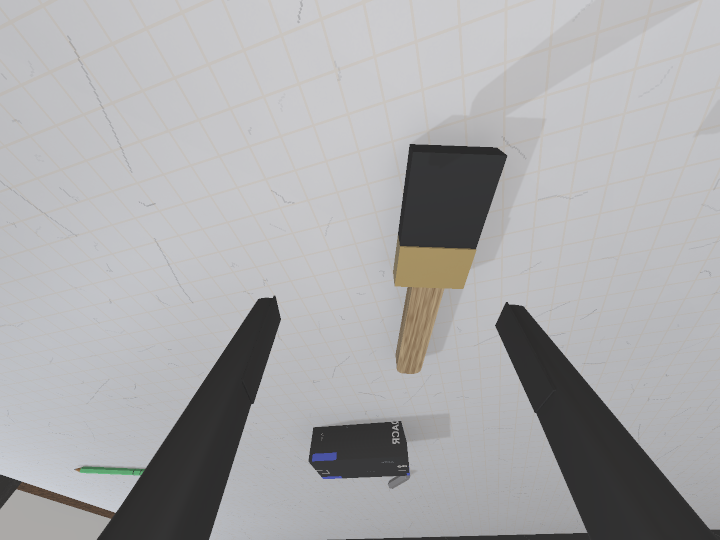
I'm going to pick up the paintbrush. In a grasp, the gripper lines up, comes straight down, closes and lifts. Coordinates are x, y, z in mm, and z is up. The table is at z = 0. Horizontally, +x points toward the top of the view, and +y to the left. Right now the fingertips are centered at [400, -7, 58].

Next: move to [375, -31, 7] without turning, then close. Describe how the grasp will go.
It's held firmly, and lifts cleanly.
